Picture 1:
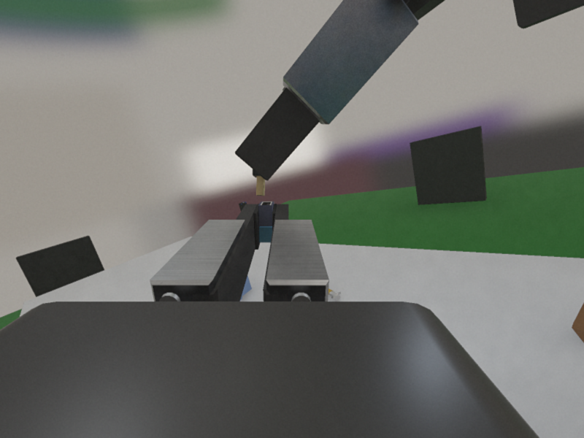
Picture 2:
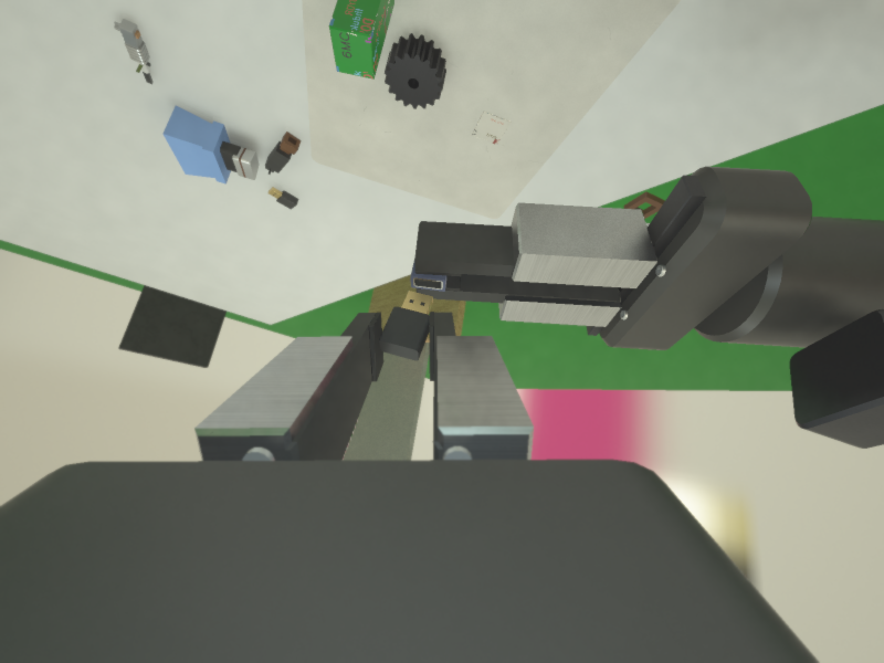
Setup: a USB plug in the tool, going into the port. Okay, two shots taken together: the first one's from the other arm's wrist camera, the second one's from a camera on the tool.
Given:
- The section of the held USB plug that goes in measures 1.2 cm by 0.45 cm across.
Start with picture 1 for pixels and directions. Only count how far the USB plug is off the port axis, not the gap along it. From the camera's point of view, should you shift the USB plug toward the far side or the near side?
The near side
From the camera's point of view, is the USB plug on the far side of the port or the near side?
The far side
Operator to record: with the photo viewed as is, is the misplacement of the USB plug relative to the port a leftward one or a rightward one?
Leftward
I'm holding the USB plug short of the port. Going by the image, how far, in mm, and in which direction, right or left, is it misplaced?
3.7 mm, left
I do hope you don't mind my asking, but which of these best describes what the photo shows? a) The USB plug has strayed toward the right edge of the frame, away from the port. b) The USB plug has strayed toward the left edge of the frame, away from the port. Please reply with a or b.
b
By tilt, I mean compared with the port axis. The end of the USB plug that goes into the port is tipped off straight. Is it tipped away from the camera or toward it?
toward
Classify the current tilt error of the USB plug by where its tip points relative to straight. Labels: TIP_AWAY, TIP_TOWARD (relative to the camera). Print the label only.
TIP_TOWARD
